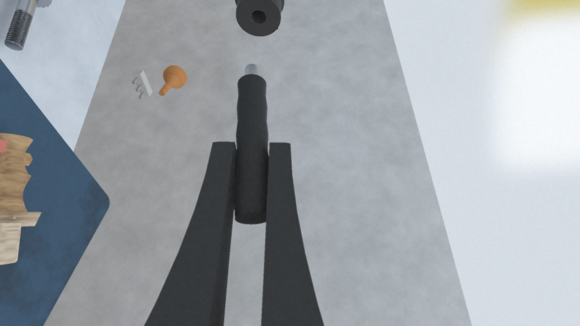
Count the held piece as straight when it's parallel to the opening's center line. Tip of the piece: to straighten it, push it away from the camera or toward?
Toward

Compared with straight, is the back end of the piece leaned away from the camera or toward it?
Toward the camera

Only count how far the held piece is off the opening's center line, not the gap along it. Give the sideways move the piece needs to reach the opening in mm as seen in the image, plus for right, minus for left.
+1 mm

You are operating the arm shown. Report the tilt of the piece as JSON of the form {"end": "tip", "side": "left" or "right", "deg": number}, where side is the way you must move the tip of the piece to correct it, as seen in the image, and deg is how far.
{"end": "tip", "side": "right", "deg": 3}

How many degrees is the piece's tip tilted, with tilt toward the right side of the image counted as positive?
-3°

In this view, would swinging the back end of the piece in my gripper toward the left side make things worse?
No

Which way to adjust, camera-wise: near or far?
Near.

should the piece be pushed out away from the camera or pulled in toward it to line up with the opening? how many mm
pulled in toward the camera, 4 mm
